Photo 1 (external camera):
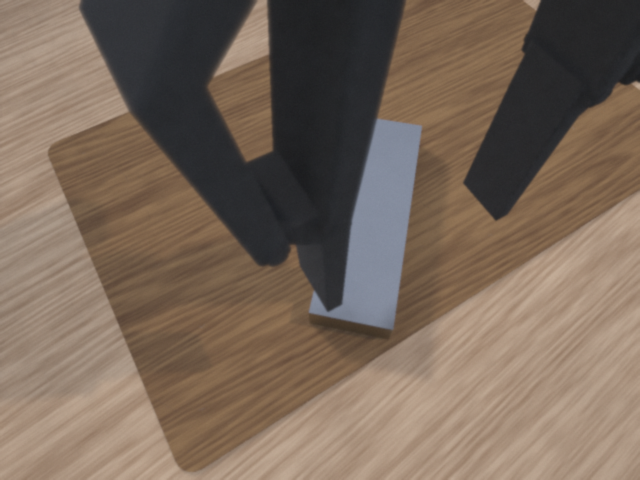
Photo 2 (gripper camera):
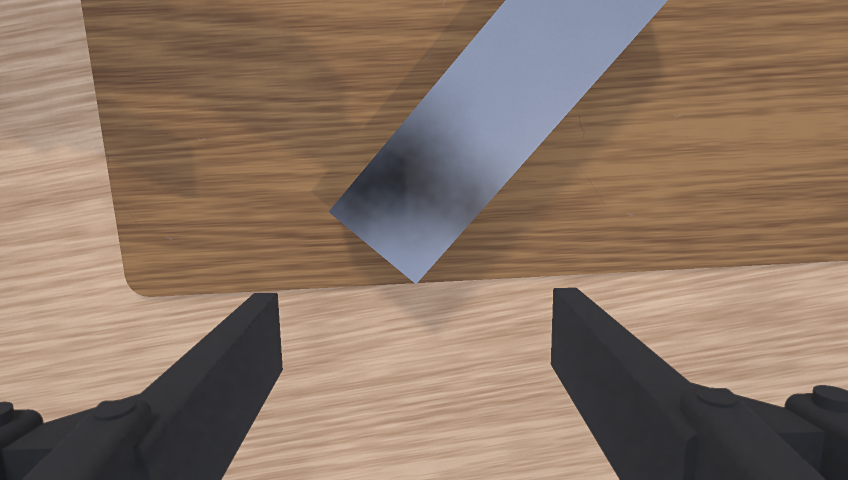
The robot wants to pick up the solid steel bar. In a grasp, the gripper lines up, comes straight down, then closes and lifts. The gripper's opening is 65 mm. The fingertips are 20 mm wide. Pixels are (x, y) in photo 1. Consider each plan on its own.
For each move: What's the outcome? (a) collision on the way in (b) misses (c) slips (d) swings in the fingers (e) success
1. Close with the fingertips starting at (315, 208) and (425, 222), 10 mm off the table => e
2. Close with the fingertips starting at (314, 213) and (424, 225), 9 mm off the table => e
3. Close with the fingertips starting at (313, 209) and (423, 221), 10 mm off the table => e
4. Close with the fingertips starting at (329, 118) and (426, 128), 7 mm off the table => d
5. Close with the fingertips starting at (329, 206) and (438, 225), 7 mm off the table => e
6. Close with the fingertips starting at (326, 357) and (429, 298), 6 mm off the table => c
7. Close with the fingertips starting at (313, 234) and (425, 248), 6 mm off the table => e
